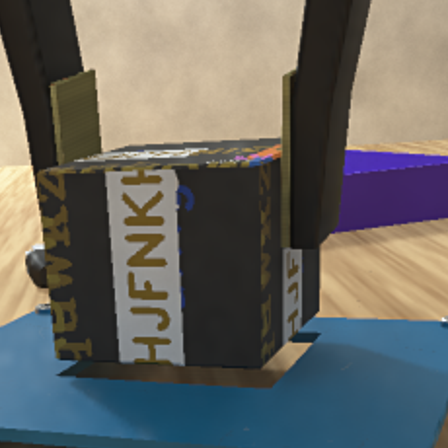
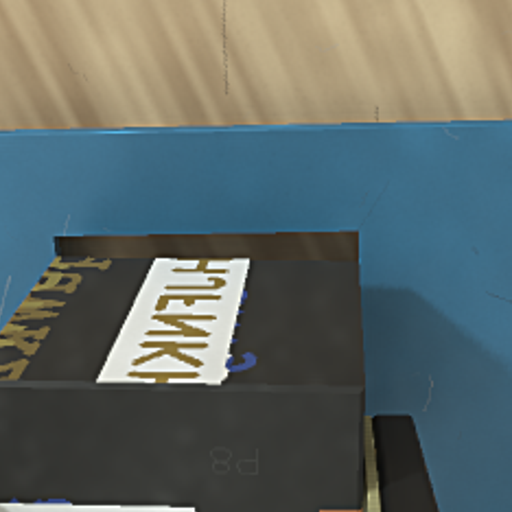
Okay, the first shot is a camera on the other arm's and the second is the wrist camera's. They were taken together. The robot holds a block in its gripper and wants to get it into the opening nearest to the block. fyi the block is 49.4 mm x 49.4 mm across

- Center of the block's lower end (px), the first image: (192, 336)
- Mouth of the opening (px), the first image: (194, 353)
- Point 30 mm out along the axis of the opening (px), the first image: (192, 225)
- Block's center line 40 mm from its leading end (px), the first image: (185, 159)
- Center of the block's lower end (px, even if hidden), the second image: (212, 391)
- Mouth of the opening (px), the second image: (213, 371)
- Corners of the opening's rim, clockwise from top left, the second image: (53, 236), (359, 231), (361, 496), (82, 498)
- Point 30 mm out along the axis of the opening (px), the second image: (191, 466)
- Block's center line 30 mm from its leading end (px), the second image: (185, 498)
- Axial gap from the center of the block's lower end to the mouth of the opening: 4.6 mm
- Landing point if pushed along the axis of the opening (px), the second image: (215, 378)
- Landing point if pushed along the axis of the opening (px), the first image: (193, 354)
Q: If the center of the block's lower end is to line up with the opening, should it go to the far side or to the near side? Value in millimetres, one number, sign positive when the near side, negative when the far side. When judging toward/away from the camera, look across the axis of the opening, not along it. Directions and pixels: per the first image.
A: -1.3
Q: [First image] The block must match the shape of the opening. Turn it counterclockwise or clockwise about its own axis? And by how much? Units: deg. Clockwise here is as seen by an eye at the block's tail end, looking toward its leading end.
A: Counterclockwise, 1.5 degrees
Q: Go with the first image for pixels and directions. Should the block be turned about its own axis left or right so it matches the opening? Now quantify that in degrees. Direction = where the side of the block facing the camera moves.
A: Right, 1.5 degrees
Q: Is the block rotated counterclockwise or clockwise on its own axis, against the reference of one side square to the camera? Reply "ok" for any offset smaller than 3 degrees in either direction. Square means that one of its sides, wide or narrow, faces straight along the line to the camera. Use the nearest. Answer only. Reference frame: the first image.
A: Clockwise
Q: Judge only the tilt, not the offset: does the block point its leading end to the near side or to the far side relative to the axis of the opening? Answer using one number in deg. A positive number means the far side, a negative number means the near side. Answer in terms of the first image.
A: 1.2
